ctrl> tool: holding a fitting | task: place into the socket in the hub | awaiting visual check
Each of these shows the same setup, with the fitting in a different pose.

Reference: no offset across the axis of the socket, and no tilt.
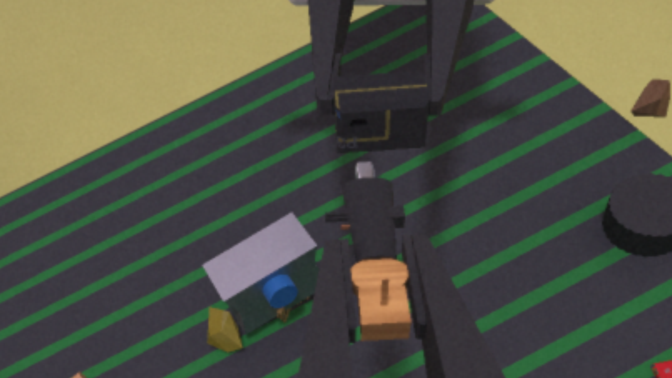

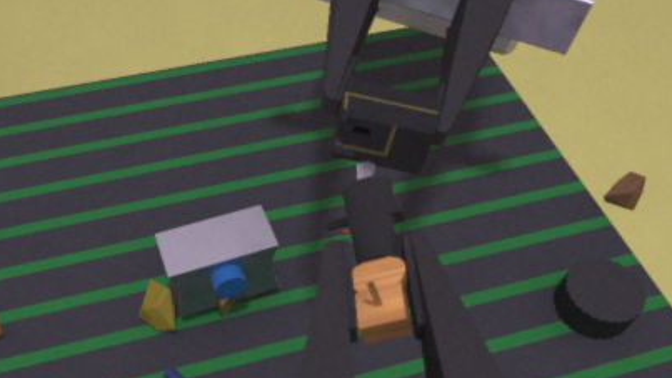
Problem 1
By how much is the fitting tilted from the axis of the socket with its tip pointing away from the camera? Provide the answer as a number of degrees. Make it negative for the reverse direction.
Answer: -1

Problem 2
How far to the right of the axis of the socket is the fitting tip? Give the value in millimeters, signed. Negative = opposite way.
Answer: 1.2

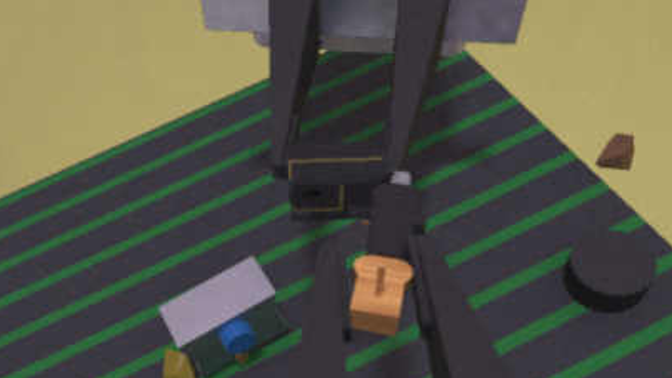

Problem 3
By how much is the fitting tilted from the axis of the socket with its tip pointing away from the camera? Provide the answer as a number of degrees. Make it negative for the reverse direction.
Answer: 7

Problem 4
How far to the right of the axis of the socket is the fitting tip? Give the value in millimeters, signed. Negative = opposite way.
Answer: 24.7

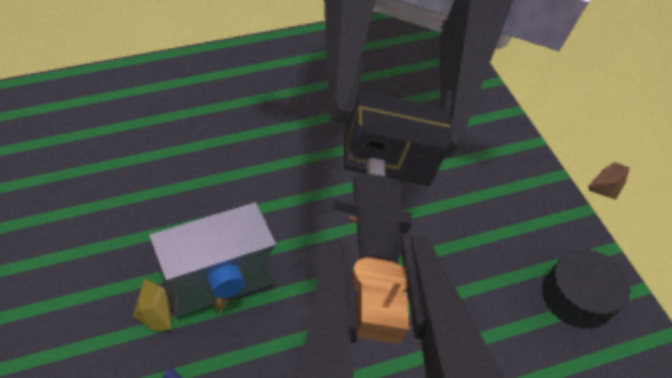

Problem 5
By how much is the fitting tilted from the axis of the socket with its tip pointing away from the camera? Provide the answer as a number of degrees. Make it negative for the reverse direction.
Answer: 0

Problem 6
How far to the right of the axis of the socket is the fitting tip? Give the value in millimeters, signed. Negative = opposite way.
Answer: 0.0

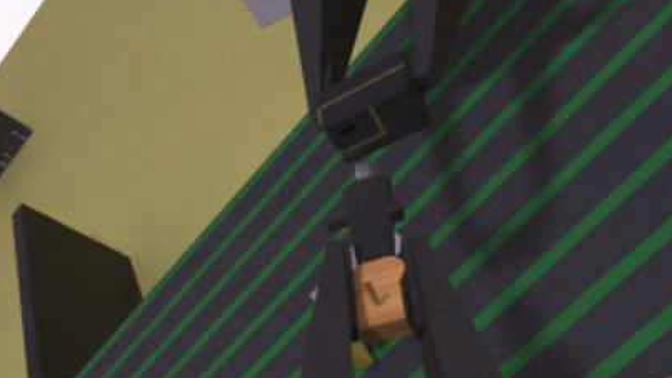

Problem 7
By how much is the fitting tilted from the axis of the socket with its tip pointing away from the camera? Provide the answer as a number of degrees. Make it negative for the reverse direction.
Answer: 0

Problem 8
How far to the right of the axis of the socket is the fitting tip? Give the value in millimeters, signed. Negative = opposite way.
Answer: 3.1

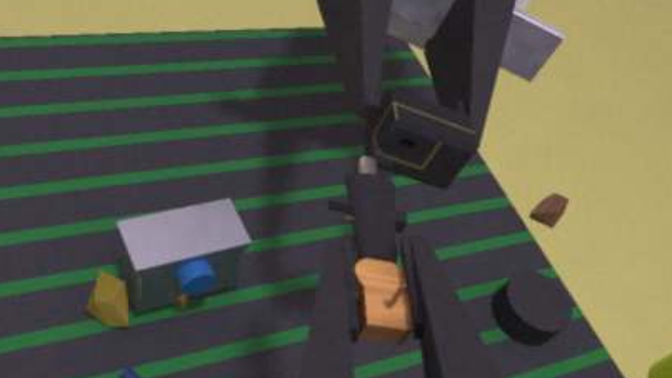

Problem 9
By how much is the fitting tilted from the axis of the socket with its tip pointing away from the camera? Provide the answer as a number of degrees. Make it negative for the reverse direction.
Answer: -3

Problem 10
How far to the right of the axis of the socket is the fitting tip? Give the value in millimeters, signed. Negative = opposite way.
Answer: -10.8

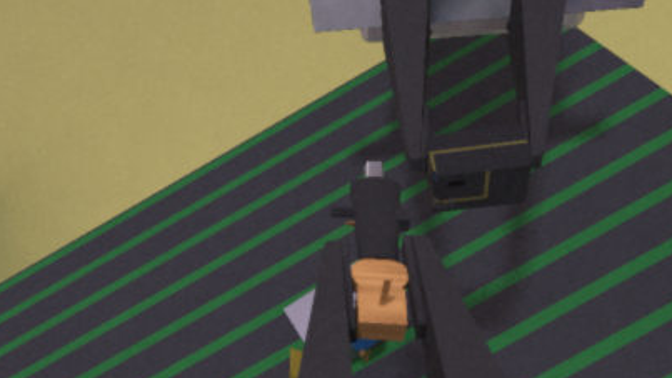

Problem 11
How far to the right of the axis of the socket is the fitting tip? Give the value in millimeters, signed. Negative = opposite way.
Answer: -20.3
